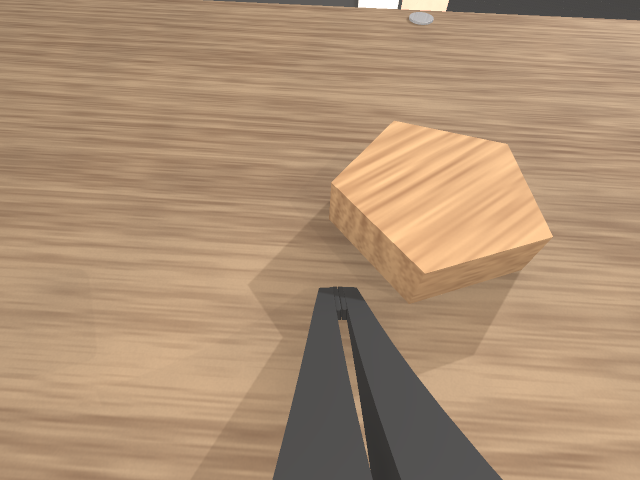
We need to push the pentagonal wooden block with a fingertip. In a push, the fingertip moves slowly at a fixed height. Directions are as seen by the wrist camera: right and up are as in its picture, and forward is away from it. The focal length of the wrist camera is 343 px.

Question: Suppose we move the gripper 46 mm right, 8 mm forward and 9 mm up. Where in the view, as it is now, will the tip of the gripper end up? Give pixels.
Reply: [450, 265]

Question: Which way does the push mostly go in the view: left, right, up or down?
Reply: right

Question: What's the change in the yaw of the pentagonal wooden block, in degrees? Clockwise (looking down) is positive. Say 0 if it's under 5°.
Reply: -29
